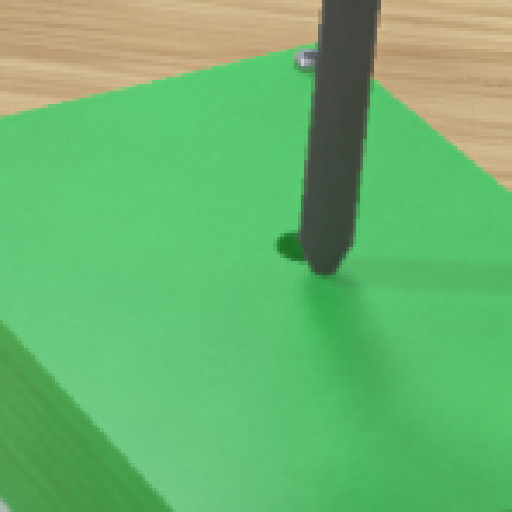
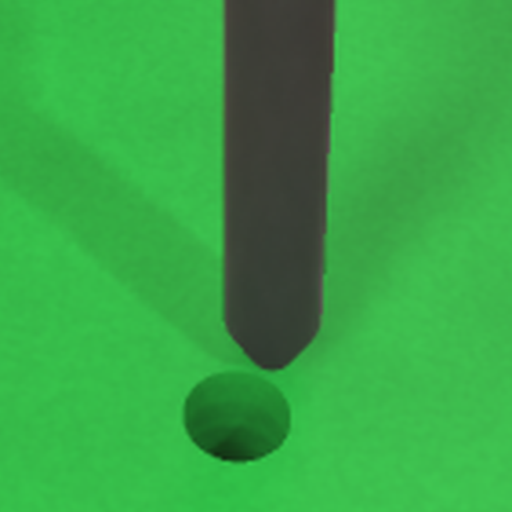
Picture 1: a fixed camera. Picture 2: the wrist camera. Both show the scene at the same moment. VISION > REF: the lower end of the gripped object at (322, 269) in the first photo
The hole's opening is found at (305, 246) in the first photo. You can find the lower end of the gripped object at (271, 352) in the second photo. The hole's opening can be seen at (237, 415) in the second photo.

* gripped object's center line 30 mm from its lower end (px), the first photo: (346, 41)
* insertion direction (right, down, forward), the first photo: [-0.07, 0.92, 0.39]
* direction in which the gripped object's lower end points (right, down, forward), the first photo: [-0.11, 0.93, 0.35]
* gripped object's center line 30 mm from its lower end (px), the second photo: (278, 50)
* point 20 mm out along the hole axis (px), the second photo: (254, 226)
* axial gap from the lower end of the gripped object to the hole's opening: 0.2 mm
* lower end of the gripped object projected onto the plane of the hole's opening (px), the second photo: (271, 354)
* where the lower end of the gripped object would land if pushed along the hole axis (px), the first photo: (322, 271)
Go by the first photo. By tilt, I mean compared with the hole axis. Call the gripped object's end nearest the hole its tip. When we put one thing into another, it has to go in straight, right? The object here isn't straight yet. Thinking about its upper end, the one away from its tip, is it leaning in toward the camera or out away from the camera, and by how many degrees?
Out away from the camera, 2 degrees.
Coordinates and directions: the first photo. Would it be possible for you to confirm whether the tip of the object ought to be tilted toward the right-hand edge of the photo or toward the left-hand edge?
It ought to be tilted toward the right-hand edge.
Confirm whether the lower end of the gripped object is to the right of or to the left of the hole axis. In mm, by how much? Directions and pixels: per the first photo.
right, 2.2 mm
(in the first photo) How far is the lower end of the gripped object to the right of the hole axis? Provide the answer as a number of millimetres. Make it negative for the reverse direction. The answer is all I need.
+2.2
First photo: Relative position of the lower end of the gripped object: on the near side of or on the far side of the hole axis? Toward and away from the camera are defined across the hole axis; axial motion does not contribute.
near side
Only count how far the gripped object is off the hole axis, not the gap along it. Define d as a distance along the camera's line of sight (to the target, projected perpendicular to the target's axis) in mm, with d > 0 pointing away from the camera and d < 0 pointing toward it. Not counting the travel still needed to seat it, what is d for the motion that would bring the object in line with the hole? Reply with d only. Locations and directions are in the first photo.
5.4
